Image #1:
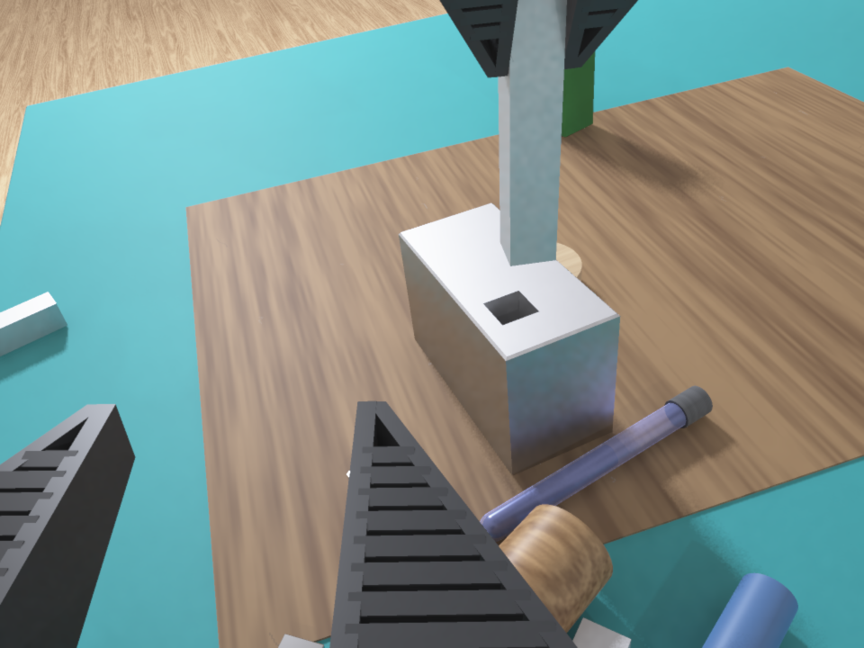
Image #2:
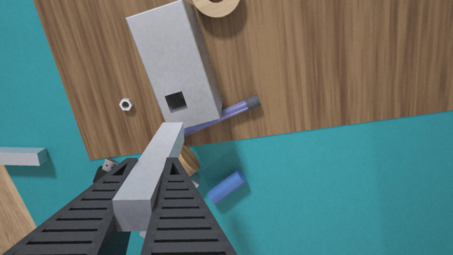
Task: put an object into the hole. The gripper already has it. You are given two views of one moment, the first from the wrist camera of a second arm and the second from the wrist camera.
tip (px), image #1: (527, 251)
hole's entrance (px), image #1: (510, 307)
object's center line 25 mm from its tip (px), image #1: (528, 166)
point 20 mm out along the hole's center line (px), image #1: (508, 253)
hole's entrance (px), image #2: (176, 102)
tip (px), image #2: (173, 132)
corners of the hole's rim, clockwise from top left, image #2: (164, 96), (181, 91), (187, 108), (170, 113)
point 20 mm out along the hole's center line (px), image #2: (170, 110)
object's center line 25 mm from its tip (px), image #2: (166, 147)
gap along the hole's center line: 27.6 mm
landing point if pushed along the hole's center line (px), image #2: (181, 118)
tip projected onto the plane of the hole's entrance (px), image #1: (529, 329)

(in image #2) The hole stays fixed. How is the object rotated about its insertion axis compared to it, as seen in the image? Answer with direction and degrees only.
clockwise 16 degrees

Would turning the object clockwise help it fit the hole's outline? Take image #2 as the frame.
No.

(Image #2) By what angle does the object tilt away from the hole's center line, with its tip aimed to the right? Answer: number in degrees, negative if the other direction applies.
-2

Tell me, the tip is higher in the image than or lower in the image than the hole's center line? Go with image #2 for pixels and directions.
lower
